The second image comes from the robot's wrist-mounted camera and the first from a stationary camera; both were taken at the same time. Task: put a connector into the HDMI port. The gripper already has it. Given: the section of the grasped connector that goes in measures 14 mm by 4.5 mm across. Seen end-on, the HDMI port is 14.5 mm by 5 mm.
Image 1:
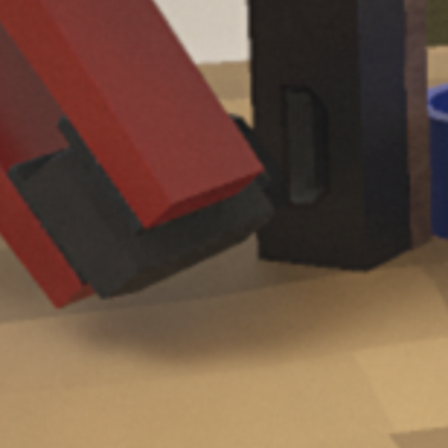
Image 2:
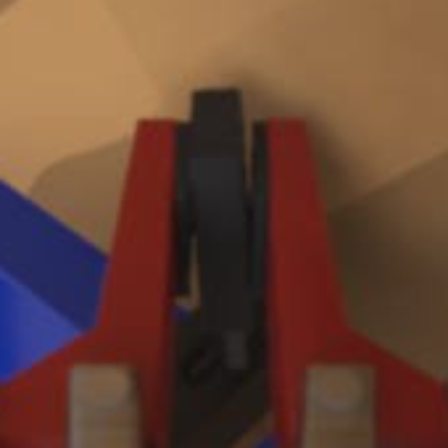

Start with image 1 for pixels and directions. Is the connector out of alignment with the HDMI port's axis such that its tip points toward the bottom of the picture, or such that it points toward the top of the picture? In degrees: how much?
1 deg up

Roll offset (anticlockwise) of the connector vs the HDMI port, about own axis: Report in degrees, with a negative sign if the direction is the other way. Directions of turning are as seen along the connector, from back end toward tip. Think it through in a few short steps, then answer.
Across its tip, its midline runs from [222, 113] to [287, 200]
Matched to the HDMI port, that would run from [252, 103] to [257, 209]
So it's rolled about 40° anticlockwise
Final answer: 40

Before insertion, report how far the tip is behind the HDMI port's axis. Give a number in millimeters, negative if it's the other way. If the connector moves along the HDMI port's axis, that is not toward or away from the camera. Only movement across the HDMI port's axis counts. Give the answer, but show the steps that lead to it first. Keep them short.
Image 1: tip at [254, 156], HDMI port at [305, 148]
Image 2: tip at [231, 334], HDMI port at [212, 350]
Let g be the gap along the axis, d the offset away from image 1's camera, and s the offset downward in image 1
s ≈ -1.4 mm
In image 1 it looks 6.4 mm out along the axis: 0.55 g + 0.83 d = 6.4
In image 2 it looks 2.3 mm out along the axis: 0.67 g - 0.25 d + 0.7 s = 2.3
Solving: g = 6.2 mm, d = 3.6 mm
Final answer: 3.6

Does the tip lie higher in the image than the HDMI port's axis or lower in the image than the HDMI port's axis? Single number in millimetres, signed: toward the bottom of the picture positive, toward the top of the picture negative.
-1.4
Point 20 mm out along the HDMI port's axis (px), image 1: [220, 182]
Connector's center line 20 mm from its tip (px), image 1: [170, 191]
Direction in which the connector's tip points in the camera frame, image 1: [0.36, -0.22, 0.91]
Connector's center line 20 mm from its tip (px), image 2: [223, 233]
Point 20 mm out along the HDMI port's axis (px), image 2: [208, 257]
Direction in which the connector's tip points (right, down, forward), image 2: [0.06, 0.81, 0.58]
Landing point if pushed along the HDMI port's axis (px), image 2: [231, 361]
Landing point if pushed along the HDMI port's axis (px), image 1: [280, 146]
